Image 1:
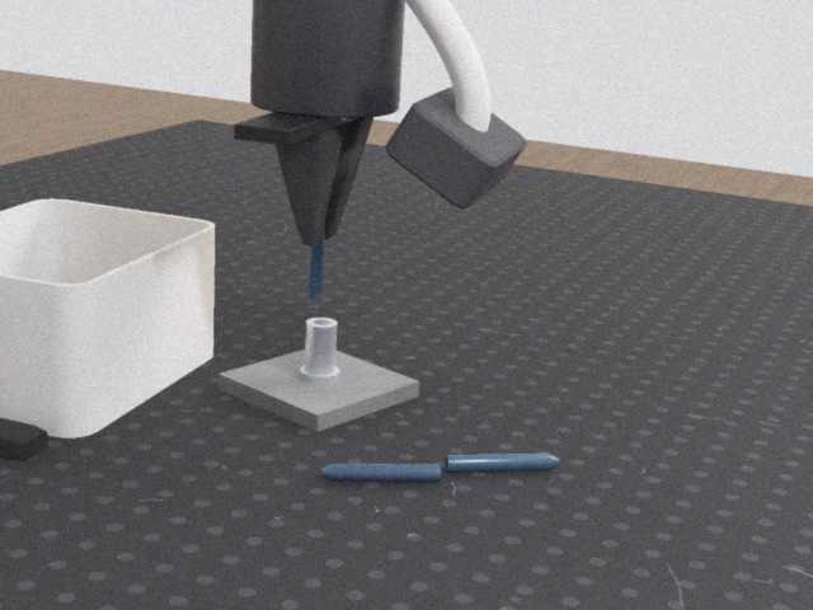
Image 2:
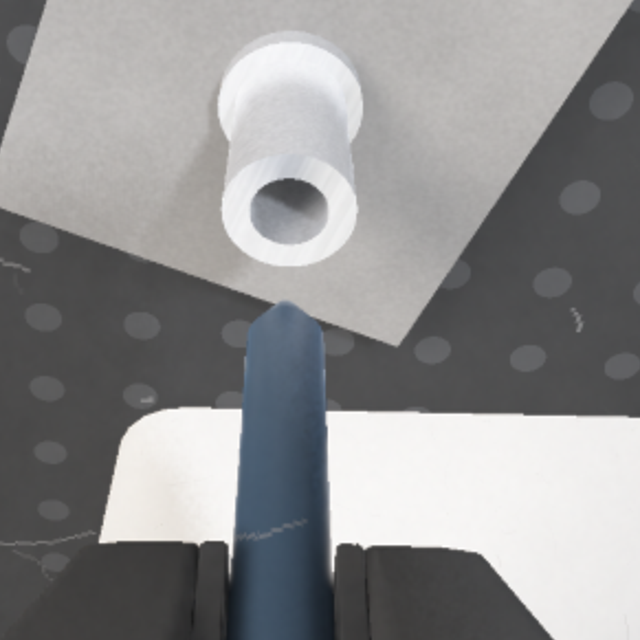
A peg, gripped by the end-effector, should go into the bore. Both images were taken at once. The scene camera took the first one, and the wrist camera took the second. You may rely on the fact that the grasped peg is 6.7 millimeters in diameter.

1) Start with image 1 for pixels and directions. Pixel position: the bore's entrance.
[321, 322]

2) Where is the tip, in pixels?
[314, 299]

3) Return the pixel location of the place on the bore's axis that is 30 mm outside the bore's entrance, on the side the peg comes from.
[324, 255]

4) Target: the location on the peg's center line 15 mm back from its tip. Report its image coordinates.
[315, 266]

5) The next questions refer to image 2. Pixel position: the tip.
[285, 308]

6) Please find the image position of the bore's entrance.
[289, 212]

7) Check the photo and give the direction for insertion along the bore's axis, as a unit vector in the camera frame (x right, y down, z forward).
[0.01, -0.51, 0.86]

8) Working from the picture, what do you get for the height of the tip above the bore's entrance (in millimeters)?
9.5 mm

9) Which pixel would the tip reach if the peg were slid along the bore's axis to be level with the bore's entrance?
[286, 246]

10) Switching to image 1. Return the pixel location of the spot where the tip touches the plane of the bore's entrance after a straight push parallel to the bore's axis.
[313, 320]

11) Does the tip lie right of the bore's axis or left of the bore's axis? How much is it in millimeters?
left, 3.7 mm

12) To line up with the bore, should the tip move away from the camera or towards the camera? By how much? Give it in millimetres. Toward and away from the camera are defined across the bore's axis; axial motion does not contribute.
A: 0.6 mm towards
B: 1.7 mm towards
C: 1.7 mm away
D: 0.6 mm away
B

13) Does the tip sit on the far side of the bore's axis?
yes

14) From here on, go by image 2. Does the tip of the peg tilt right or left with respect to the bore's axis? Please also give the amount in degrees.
0 deg
